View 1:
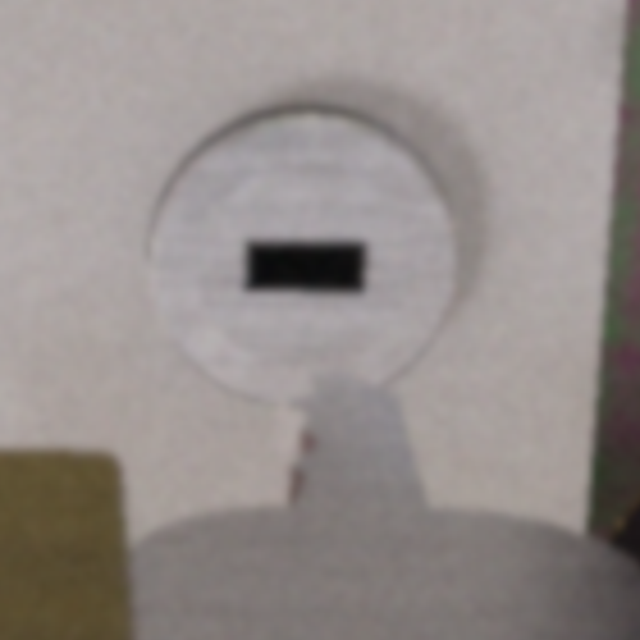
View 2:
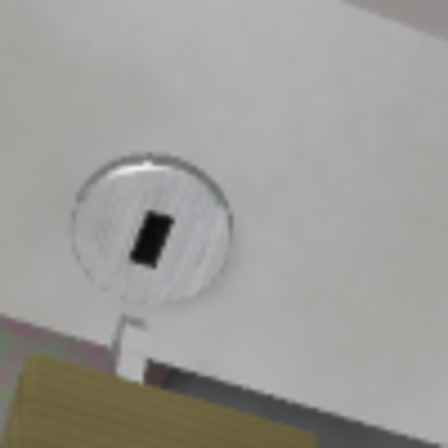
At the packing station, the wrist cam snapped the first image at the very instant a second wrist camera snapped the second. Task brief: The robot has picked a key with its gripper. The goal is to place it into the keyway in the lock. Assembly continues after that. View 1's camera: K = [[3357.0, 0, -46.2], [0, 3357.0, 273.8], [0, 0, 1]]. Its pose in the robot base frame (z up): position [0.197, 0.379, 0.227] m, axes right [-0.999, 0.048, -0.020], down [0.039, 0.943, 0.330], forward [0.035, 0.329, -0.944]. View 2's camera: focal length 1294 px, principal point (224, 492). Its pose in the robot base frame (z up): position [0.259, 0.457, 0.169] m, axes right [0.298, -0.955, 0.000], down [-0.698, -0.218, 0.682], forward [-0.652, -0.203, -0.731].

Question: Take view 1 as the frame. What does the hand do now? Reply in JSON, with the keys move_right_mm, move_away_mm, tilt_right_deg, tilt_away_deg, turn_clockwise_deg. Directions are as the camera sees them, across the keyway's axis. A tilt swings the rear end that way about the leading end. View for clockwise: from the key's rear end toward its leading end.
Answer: {"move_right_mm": 0.3, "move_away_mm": -1.3, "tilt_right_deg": 0, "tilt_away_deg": 0, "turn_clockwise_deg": 0}
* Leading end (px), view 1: (329, 395)
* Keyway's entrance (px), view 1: (305, 266)
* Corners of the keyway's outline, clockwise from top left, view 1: (245, 239), (368, 240), (365, 294), (243, 292)
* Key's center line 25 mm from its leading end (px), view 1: (377, 598)
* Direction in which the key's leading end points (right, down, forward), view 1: [0.02, -0.33, 0.94]
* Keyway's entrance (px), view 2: (151, 239)
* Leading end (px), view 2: (131, 324)
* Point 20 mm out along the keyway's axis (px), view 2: (142, 350)
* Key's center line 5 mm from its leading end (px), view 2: (128, 355)
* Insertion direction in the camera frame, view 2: [0.00, -0.68, 0.73]
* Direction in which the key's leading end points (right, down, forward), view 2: [0.00, -0.68, 0.73]
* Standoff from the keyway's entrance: 16.3 mm
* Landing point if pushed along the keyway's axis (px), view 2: (138, 235)
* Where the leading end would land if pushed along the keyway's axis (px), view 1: (305, 290)
